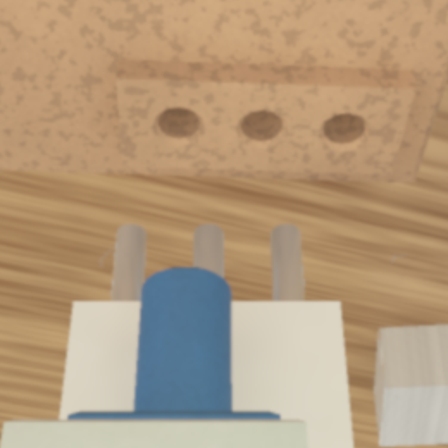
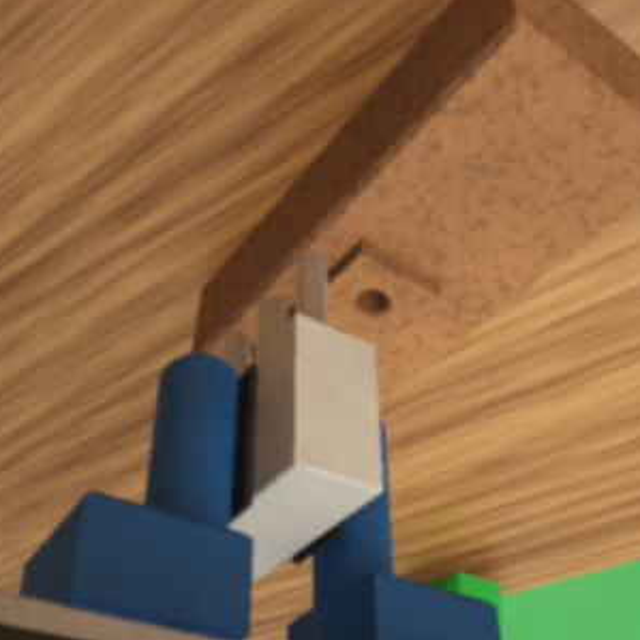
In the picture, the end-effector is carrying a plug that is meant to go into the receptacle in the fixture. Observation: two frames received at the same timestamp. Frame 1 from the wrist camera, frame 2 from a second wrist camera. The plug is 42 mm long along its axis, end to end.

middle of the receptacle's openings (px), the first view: (262, 129)
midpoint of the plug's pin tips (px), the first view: (208, 234)
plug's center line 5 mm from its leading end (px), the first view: (208, 258)
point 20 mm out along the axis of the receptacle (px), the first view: (264, 237)
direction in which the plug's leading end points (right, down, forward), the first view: [0.00, -0.82, 0.58]
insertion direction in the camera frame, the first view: [0.00, -0.84, 0.54]
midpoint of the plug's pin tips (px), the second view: (272, 304)
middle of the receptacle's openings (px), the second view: (330, 340)
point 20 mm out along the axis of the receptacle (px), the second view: (326, 430)
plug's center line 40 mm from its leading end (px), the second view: (264, 522)
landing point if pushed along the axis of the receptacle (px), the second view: (274, 278)
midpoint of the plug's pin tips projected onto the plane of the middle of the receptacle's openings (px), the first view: (209, 204)

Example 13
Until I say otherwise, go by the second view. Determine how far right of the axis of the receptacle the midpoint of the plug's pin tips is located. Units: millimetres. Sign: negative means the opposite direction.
-10.4

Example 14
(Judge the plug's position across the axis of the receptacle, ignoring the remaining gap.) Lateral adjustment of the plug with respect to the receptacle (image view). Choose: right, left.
Right

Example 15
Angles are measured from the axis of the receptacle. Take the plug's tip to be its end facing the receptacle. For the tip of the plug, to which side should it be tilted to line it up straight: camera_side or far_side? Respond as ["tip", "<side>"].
["tip", "far_side"]

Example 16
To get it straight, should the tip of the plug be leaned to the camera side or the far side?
Lean it 2° to the far side.

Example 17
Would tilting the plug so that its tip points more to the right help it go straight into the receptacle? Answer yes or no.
yes

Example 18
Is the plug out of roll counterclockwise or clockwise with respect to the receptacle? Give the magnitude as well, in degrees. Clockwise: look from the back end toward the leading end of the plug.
counterclockwise, 2°

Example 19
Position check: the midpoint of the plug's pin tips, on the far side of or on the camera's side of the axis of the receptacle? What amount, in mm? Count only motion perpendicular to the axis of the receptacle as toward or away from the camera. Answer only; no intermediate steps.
camera's side, 14.9 mm

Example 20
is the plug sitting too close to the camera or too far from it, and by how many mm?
too close to the camera, 14.9 mm
